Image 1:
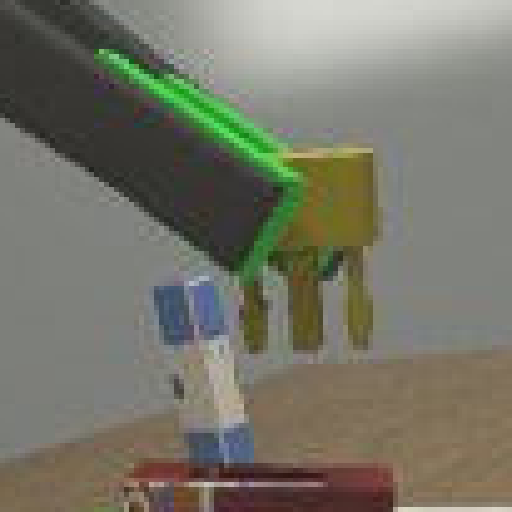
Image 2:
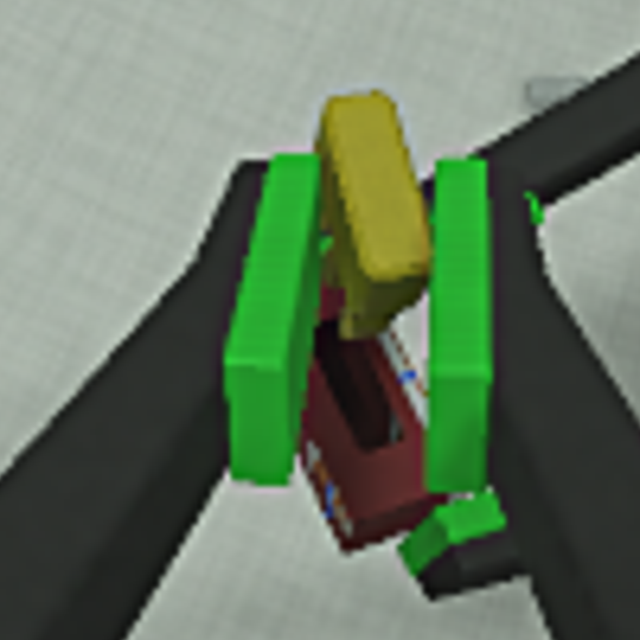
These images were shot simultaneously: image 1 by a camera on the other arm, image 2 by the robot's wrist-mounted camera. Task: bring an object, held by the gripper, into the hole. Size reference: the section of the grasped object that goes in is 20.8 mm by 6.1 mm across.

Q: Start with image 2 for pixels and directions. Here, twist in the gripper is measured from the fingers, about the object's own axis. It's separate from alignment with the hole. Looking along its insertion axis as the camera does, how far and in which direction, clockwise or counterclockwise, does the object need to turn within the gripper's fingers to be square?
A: It needs to turn 16° clockwise in the fingers.

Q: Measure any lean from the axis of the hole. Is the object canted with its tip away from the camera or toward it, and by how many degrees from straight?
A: Tip away from the camera, 3°

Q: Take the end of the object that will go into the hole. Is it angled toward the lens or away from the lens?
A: Away from the lens

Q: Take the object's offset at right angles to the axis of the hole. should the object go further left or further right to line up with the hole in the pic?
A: further right

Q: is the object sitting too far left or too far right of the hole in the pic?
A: too far left

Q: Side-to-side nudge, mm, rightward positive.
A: 3.0 mm

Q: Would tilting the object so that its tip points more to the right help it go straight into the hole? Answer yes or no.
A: yes

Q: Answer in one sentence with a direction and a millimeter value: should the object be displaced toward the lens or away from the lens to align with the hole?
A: It should be displaced 7.6 mm toward the lens.

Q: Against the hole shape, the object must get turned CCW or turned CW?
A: CCW

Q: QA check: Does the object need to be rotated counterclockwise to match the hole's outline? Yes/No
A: Yes

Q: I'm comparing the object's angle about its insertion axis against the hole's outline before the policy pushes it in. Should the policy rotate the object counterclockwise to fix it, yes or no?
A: Yes.
